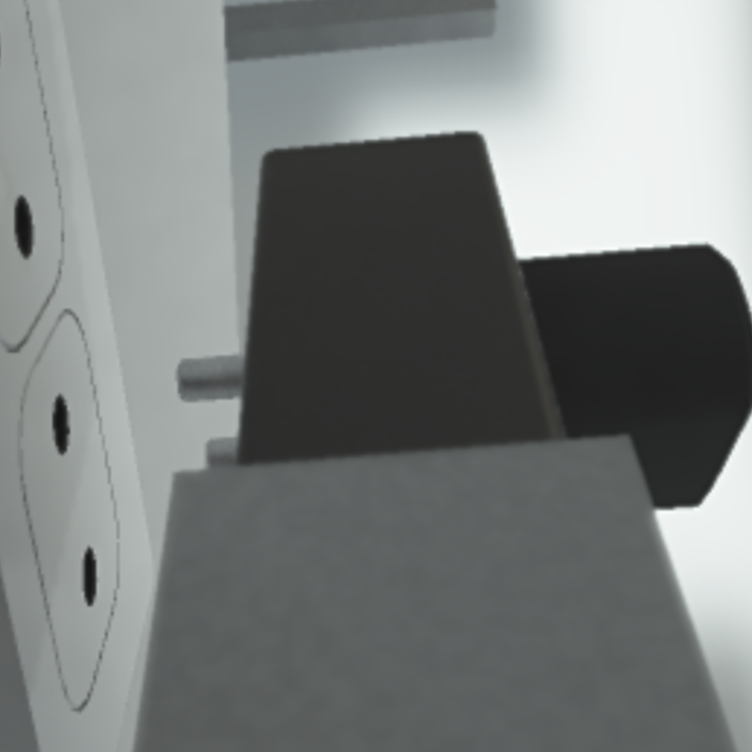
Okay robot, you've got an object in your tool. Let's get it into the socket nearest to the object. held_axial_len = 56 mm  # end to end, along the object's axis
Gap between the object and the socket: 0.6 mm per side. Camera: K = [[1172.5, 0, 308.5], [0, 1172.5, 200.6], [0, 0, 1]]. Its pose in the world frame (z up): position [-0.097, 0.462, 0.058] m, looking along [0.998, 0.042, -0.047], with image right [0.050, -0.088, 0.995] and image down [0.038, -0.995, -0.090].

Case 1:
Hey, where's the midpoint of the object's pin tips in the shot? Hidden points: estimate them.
(194, 421)
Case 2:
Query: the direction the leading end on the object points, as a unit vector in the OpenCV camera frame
[-1.00, 0.09, 0.03]
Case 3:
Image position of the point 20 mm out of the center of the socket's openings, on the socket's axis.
(259, 487)
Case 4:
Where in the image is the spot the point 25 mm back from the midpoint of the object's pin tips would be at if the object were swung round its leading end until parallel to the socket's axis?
(425, 403)
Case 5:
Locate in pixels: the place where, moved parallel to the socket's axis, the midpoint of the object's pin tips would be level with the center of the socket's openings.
(70, 431)
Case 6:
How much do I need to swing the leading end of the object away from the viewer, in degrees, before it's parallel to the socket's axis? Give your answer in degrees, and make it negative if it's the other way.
1
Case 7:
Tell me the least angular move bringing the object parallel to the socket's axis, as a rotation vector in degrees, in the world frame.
[0, -1, 0]
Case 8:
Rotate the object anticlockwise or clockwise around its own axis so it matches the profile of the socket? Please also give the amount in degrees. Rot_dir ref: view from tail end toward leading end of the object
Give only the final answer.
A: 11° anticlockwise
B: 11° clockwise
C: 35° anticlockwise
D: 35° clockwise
D
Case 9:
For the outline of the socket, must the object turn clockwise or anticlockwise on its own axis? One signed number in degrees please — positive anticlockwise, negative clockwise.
-35
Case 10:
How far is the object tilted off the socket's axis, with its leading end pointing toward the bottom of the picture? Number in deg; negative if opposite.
0
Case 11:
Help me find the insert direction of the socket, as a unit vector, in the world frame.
[0.00, 0.00, -1.00]
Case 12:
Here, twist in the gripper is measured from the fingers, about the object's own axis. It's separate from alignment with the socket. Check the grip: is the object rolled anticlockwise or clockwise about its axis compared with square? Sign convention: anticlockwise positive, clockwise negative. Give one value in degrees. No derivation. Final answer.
23
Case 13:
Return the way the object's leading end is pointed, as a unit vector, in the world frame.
[-0.02, 0.00, -1.00]
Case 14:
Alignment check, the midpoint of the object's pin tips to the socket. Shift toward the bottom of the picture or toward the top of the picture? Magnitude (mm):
7.5 mm down
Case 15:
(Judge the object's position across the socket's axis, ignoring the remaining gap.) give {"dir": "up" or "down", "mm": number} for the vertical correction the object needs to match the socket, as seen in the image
{"dir": "down", "mm": 7.5}
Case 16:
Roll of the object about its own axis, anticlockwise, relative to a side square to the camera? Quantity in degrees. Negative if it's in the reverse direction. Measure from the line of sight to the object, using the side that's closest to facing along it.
-26
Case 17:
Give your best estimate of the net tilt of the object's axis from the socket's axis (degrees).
1
